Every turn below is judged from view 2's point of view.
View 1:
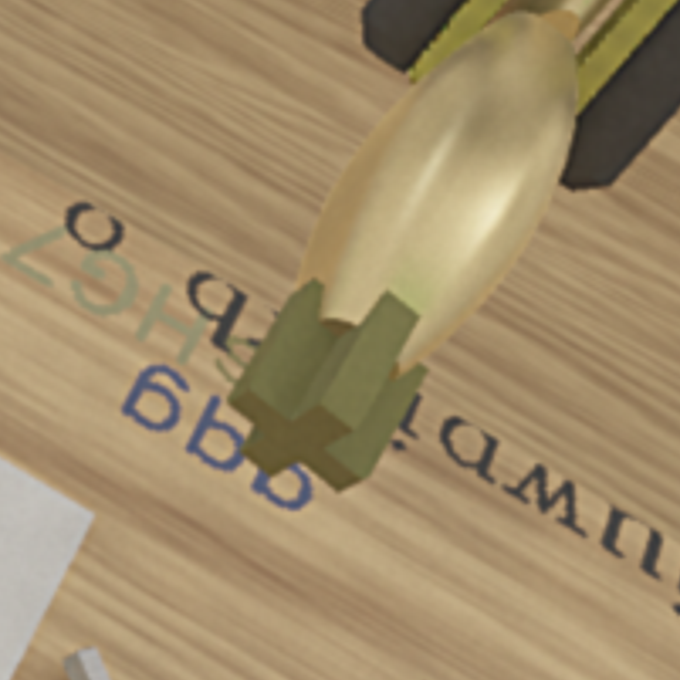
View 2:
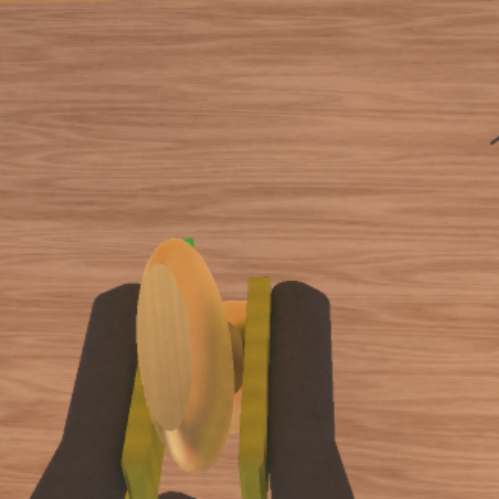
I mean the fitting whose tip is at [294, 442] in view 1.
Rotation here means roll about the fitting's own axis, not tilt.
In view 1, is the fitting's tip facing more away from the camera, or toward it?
Toward
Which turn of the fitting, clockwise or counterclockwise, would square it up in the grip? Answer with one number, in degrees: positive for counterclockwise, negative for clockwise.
-7
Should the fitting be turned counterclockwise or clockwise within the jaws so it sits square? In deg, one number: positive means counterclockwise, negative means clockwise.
-7
